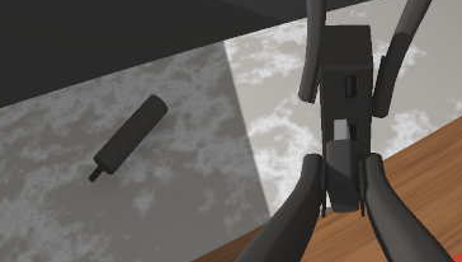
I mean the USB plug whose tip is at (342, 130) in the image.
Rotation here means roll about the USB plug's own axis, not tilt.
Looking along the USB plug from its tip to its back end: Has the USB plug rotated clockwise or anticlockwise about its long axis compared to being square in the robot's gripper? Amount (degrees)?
7.7° clockwise
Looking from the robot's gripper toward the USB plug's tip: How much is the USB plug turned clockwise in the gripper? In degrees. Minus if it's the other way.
-7.7
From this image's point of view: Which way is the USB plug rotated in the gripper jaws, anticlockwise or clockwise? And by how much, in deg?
7.7° anticlockwise
